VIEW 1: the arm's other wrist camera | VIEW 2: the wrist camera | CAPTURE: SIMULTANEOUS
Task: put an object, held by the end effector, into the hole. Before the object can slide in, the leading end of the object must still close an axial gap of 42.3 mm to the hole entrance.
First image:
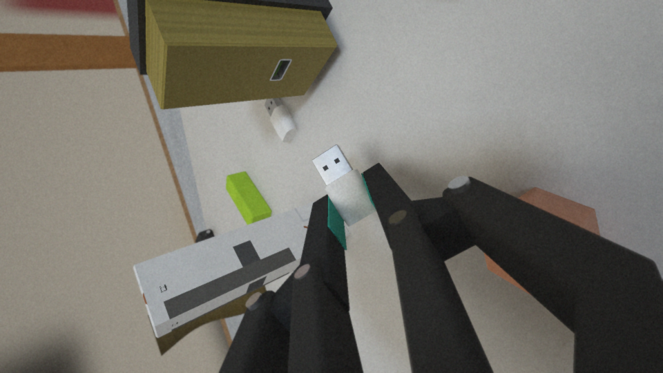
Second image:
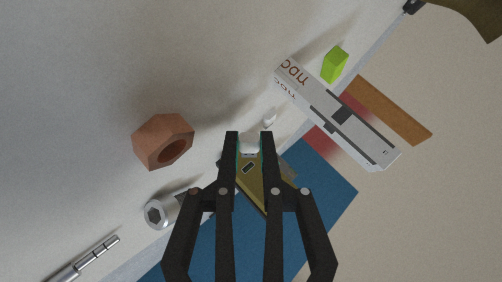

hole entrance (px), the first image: (280, 70)
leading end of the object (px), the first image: (325, 152)
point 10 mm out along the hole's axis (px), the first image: (289, 89)
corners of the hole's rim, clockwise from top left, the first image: (280, 60), (290, 60), (280, 79), (270, 79)
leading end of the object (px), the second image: (249, 154)
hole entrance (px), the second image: (248, 167)
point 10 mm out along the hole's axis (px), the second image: (249, 164)
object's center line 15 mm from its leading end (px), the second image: (249, 146)
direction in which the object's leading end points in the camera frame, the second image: [0.00, 0.44, 0.90]
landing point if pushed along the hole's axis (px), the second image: (245, 169)
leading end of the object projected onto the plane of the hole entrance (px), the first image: (283, 64)

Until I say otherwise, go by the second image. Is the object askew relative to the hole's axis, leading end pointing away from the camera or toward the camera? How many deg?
2° toward

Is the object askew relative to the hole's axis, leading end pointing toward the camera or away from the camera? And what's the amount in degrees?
2° toward

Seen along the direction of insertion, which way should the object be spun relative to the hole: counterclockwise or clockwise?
It should be spun counterclockwise.

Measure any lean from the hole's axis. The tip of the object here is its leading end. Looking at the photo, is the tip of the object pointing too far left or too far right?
It's pointing too far right.

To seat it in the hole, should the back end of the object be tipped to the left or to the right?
right

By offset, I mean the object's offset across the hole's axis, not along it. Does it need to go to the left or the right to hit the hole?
right

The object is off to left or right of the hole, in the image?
Left

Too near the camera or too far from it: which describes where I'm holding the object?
Too near the camera.

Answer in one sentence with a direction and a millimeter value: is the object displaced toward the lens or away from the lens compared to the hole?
It is displaced 2.9 mm toward the lens.
